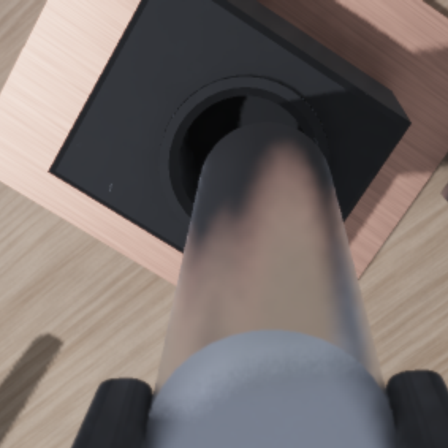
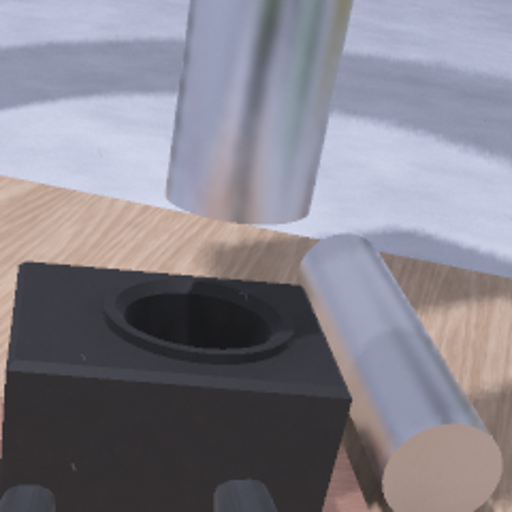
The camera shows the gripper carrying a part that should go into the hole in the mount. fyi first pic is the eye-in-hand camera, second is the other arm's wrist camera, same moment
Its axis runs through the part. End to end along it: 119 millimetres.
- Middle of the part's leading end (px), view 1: (265, 190)
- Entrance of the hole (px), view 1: (244, 165)
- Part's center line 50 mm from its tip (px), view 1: (266, 262)
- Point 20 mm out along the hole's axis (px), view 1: (243, 188)
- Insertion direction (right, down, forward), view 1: [0.05, -0.46, 0.89]
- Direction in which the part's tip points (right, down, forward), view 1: [0.05, -0.44, 0.89]
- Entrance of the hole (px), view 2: (198, 312)
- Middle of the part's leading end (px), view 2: (237, 200)
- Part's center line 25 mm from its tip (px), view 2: (262, 48)
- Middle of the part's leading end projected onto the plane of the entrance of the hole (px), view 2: (217, 309)
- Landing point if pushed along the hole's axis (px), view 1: (264, 167)
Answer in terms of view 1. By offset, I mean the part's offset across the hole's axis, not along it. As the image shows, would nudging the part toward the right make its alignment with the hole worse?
Yes
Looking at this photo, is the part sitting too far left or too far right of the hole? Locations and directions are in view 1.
It's sitting too far right.
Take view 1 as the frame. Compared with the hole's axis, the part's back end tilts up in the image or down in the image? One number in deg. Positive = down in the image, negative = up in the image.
-1
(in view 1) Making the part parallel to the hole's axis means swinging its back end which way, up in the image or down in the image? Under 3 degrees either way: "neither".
neither
